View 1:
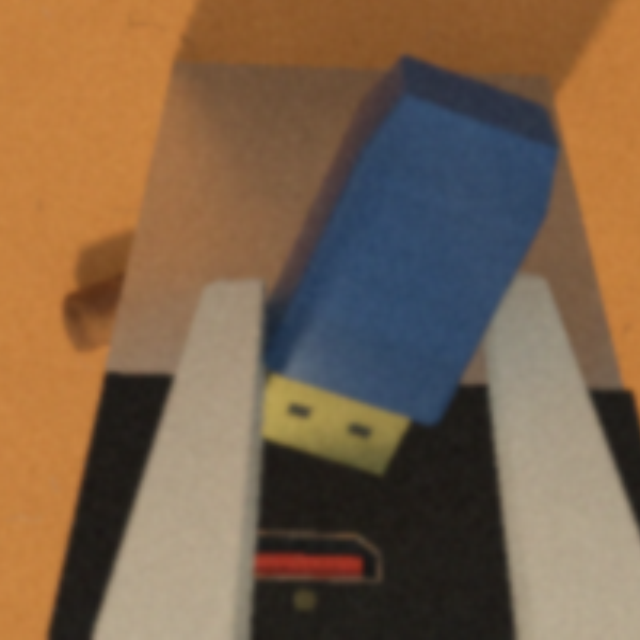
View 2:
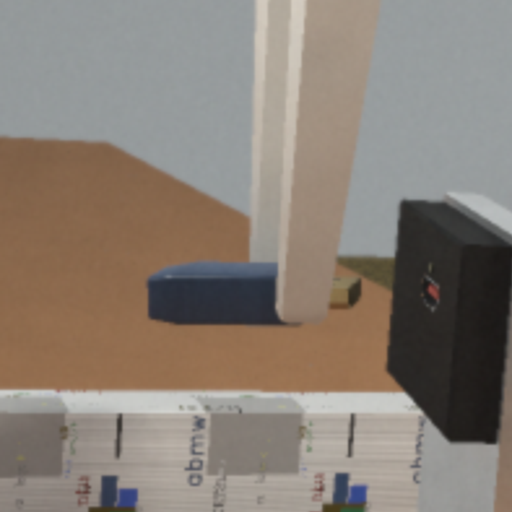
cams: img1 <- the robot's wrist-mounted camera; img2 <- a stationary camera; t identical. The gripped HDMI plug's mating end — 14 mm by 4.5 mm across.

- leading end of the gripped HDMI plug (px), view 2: (355, 294)
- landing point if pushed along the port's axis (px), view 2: (429, 297)
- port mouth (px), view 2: (430, 293)
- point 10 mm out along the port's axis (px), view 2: (380, 290)
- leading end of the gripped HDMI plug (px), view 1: (312, 438)
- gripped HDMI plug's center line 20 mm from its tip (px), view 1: (393, 273)
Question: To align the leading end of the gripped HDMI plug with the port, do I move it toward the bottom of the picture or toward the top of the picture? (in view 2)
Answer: up
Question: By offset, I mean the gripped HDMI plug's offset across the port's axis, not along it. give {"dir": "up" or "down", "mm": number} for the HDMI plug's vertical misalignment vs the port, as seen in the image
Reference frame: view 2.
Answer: {"dir": "down", "mm": 0.9}
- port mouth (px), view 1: (305, 556)
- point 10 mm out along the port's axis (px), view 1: (309, 483)
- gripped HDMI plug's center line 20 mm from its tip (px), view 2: (254, 293)
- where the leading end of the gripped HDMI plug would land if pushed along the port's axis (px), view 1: (307, 548)
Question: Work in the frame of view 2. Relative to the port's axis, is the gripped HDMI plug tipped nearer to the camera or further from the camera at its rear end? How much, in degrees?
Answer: further, 21°
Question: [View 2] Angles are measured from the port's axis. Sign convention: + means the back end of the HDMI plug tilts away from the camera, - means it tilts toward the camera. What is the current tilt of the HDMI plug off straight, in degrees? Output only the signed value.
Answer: +21
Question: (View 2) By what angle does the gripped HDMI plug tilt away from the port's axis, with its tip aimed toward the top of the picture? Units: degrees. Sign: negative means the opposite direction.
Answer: 2
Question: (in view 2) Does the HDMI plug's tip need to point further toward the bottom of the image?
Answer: Yes
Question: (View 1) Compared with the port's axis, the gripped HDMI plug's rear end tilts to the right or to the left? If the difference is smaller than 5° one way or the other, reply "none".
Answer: right
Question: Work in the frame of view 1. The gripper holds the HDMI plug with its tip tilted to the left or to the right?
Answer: The tip is tilted to the left.
